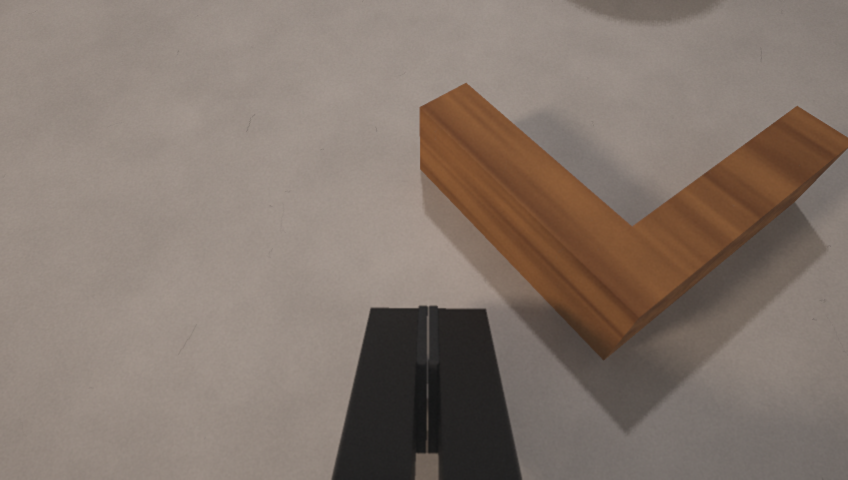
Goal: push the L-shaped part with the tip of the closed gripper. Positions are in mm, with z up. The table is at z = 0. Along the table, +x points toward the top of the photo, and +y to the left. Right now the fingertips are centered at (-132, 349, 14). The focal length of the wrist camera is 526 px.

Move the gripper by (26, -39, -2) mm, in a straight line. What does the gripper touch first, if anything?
The L-shaped part

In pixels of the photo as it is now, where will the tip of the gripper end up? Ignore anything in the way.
(571, 256)

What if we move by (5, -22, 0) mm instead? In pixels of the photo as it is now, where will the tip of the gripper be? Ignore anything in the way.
(515, 327)

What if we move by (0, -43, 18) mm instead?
(631, 314)

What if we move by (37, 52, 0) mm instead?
(242, 222)
